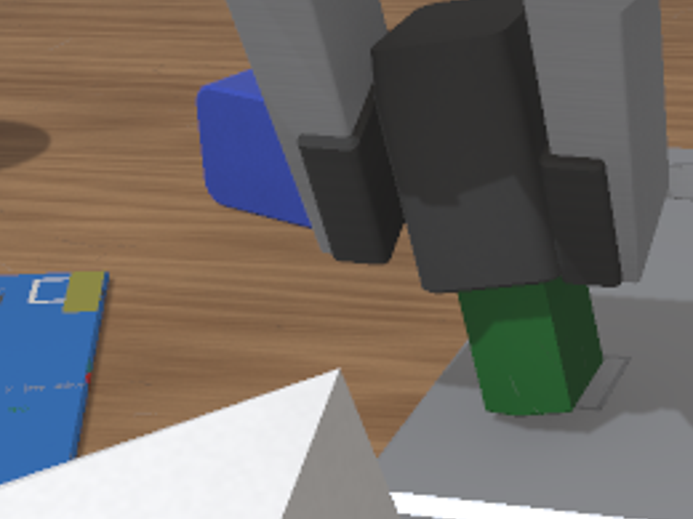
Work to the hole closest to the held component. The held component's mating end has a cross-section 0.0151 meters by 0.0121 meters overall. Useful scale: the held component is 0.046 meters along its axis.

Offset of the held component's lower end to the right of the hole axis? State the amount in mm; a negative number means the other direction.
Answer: -2.6

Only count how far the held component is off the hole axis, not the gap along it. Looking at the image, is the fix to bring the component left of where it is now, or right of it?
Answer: The fix is to bring it right.

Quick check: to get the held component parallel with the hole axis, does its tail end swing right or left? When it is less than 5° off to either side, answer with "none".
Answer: right

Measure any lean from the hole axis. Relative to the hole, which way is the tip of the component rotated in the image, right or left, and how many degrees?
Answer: Right, 11.0 degrees

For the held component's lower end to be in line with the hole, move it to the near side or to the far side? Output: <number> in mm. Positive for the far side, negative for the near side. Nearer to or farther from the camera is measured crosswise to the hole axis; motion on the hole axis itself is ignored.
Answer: 9.4

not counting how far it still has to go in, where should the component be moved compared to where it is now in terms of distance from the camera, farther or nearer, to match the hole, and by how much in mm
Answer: farther, 9.4 mm

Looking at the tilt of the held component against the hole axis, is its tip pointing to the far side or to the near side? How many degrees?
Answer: 2.2° to the near side

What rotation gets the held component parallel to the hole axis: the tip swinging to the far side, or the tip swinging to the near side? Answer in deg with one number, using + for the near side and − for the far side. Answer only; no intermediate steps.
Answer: -2.2

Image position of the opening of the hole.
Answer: (563, 378)

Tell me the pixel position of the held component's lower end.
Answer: (543, 391)

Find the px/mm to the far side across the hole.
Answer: 3.2

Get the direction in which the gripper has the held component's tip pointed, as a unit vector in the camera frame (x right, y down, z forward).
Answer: [0.20, 0.83, 0.52]

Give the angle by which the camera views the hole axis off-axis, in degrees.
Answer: 66.1

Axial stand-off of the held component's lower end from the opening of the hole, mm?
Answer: 2.5 mm

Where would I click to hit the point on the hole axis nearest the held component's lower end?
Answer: (563, 360)

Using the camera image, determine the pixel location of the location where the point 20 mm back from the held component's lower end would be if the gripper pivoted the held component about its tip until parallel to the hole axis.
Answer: (540, 238)
